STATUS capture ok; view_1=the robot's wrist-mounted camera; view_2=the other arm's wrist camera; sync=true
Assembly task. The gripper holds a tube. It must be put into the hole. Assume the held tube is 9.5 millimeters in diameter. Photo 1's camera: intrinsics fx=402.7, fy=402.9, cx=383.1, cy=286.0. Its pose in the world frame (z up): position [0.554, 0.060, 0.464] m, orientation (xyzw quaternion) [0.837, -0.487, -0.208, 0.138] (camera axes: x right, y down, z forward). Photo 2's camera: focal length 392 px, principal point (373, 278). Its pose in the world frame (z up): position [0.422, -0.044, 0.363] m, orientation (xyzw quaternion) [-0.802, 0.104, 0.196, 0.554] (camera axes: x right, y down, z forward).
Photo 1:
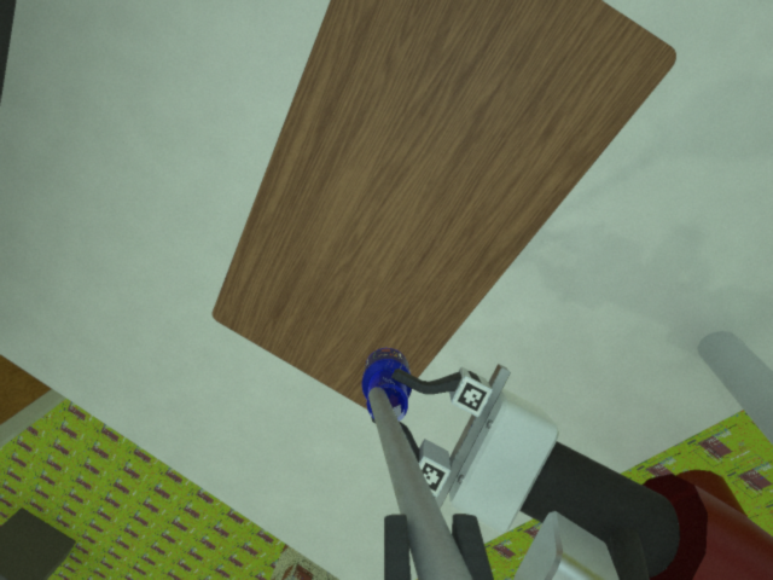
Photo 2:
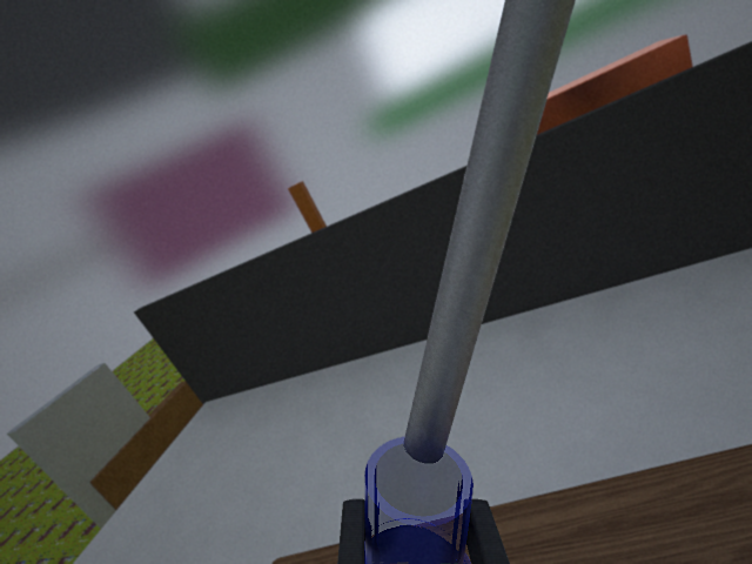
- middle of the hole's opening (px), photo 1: (387, 404)
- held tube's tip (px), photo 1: (377, 395)
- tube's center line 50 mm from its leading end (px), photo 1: (387, 422)
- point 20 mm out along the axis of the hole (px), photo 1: (387, 418)
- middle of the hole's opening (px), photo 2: (418, 475)
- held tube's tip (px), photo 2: (423, 446)
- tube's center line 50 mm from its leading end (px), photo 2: (475, 245)
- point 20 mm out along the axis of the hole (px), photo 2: (422, 399)
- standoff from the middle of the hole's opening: 0.8 mm
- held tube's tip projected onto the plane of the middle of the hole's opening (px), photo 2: (423, 449)
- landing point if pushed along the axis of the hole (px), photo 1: (377, 395)

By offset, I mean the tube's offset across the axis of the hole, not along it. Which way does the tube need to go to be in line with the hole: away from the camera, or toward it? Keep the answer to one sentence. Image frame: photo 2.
It needs to go toward the camera.

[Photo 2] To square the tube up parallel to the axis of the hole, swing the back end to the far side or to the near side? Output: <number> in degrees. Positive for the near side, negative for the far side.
-1.5

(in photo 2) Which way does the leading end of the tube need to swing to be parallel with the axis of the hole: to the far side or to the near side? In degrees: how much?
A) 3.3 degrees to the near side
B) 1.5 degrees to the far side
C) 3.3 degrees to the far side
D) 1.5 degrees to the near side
D

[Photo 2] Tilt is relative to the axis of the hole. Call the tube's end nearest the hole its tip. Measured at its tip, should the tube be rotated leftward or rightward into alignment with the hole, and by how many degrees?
Rightward, 8.1°

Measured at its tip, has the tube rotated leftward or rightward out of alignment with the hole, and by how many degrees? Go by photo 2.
Leftward, 8.1°

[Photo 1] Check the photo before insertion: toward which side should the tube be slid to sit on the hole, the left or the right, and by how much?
The right, 5.8 mm

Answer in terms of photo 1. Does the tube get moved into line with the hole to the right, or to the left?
right
